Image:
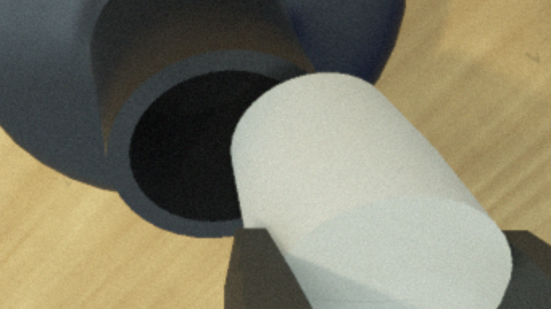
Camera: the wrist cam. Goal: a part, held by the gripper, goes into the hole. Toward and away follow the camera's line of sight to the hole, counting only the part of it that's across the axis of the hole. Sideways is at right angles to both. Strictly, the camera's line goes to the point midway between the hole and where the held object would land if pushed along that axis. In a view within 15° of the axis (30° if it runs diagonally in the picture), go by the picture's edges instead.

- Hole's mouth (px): (221, 149)
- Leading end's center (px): (312, 141)
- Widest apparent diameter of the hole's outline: 187 px
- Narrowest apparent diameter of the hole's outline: 148 px
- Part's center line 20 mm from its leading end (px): (354, 224)
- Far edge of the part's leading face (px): (332, 198)
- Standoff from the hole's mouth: 1.6 mm
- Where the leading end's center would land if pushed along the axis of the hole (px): (309, 135)
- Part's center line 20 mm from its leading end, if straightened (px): (349, 221)
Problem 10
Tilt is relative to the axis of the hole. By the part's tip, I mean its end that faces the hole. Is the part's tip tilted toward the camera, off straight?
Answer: Yes.
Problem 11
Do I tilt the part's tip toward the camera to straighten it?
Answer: No.
